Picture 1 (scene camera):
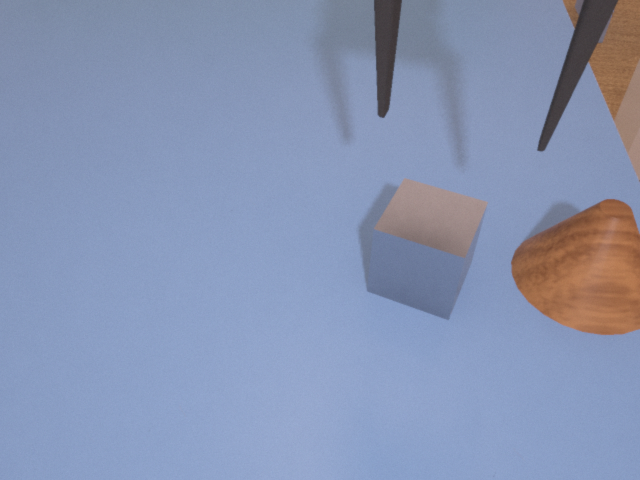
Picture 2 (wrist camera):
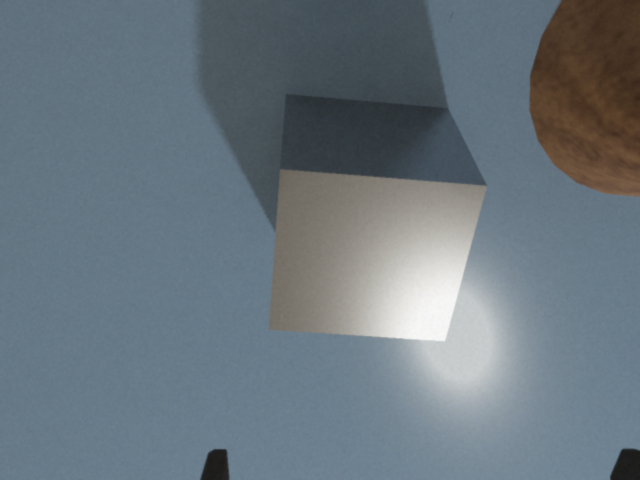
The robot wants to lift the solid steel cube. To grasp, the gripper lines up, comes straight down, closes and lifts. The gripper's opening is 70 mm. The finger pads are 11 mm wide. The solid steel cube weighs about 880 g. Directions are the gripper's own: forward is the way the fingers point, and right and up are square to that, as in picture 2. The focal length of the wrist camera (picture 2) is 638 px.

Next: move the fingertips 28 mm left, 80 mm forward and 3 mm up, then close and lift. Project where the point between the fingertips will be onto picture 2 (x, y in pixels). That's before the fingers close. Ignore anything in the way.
[283, 218]

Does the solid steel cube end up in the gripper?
No
